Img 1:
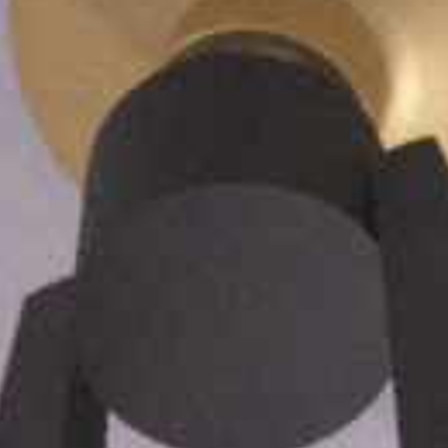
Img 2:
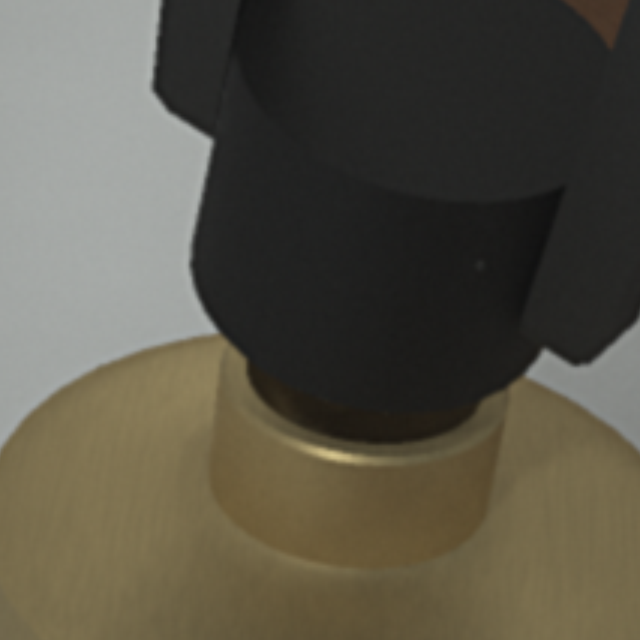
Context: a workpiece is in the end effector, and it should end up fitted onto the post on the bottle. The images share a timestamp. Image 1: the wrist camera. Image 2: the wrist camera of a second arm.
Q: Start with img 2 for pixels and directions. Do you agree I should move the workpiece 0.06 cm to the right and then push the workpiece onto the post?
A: Not yet. Swing the workpiece's tail end 6 deg to the left and 9 deg further from the camera, pivoting on its leading end. Then make that move, and push it straight on.
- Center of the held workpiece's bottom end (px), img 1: [237, 182]
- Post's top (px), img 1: [256, 130]
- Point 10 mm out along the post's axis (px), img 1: [238, 184]
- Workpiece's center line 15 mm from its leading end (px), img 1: [237, 276]
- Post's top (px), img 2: [365, 375]
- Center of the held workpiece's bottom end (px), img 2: [371, 283]
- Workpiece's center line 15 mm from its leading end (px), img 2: [411, 139]
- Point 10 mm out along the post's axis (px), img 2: [380, 272]
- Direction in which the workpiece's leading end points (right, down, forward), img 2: [-0.12, 0.59, 0.80]
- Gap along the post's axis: 0.89 cm
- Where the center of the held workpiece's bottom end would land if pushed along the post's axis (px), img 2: [357, 374]
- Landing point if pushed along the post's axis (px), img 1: [254, 134]
